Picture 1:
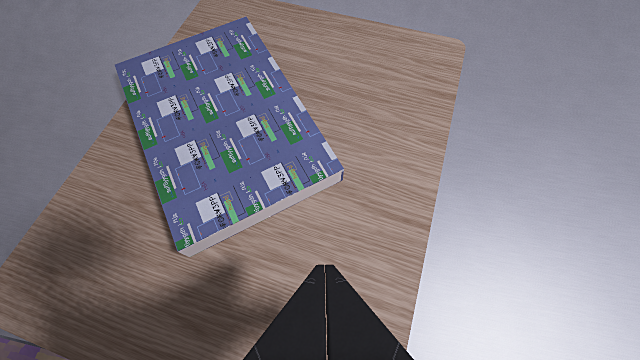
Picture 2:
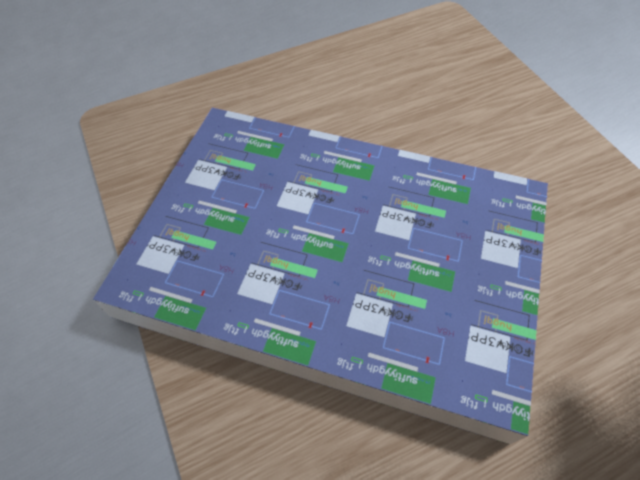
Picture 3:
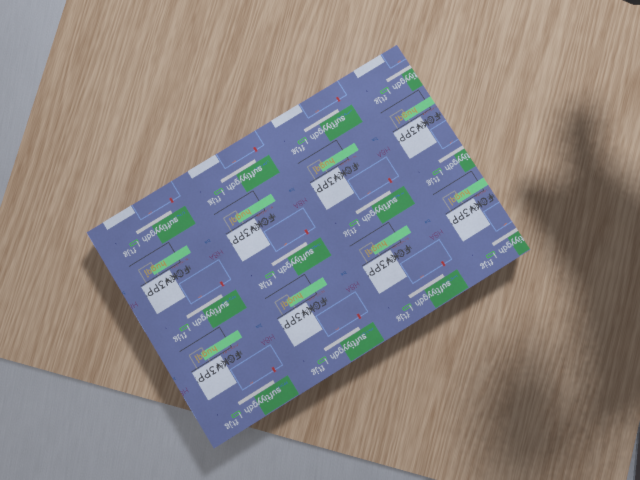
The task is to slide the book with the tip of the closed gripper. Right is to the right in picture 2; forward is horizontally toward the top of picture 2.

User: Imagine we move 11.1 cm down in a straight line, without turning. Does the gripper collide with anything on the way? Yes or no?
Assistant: Yes
